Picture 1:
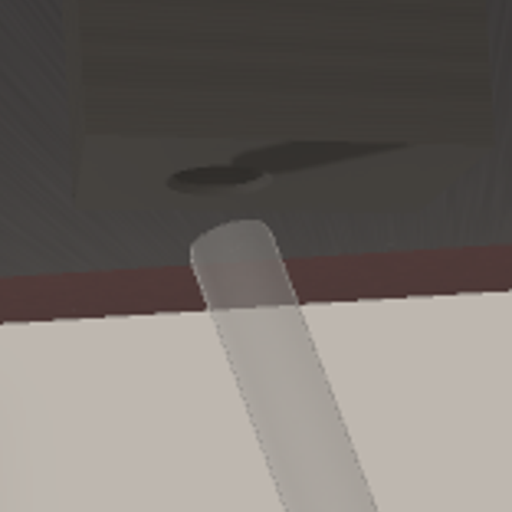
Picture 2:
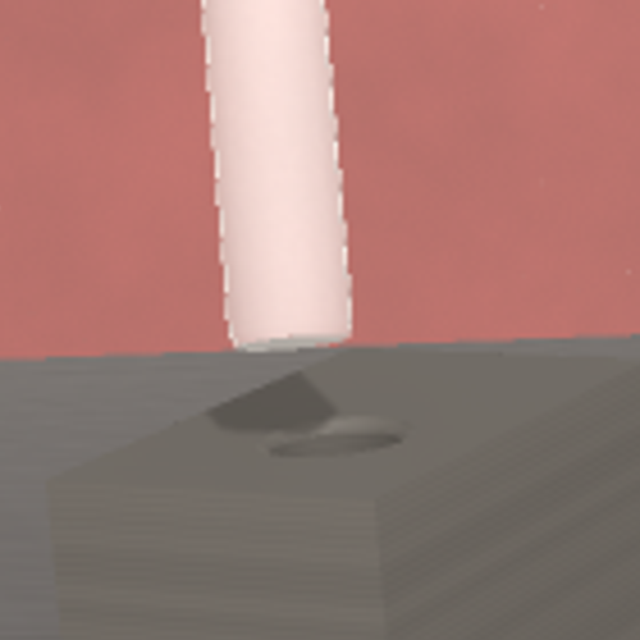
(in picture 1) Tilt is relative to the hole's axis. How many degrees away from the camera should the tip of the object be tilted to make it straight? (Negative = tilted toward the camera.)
-7°
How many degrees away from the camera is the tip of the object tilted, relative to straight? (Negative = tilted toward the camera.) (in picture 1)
7°
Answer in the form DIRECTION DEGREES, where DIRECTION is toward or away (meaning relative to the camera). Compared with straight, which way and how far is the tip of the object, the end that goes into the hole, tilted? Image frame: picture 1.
away 7
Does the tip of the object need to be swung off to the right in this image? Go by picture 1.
Yes.
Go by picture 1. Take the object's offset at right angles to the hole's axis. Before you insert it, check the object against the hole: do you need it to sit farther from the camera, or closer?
Farther
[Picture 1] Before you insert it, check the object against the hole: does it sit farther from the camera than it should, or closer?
Closer
